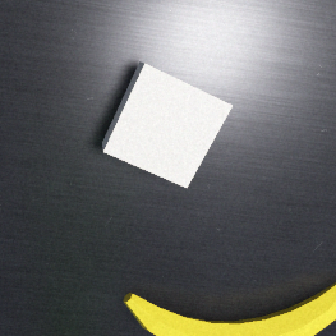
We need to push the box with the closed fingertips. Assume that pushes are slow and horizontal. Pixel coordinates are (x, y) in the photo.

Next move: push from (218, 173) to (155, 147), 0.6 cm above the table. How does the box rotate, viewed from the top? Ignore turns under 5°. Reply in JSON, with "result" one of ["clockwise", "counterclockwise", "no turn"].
{"result": "clockwise"}
